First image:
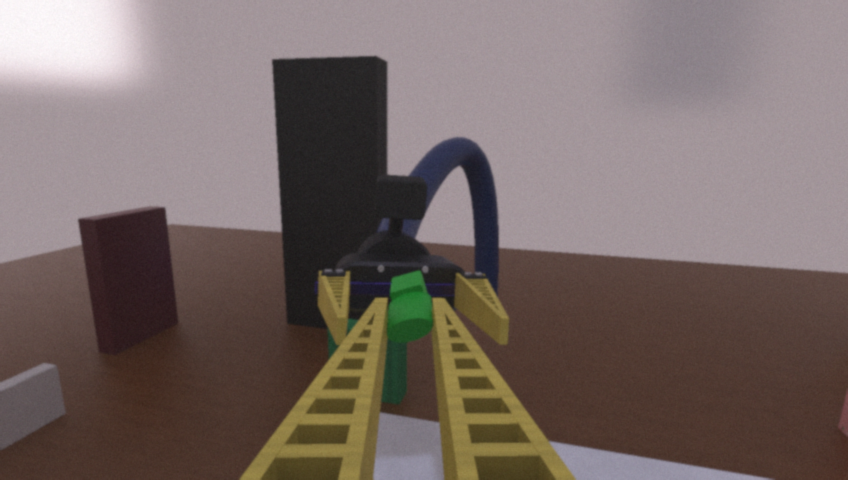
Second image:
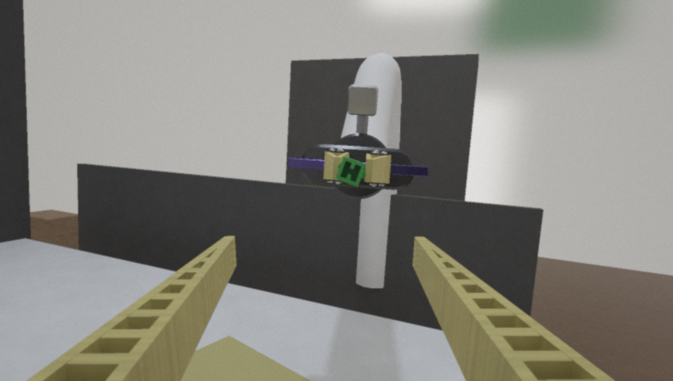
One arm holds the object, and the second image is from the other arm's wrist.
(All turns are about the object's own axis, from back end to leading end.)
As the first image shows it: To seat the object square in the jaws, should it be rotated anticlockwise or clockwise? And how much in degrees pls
clockwise, 16°

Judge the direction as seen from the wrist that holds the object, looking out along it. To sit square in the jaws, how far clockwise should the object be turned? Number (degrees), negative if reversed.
16

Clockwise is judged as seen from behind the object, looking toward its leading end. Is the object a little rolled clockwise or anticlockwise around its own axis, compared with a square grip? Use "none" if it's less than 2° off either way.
anticlockwise
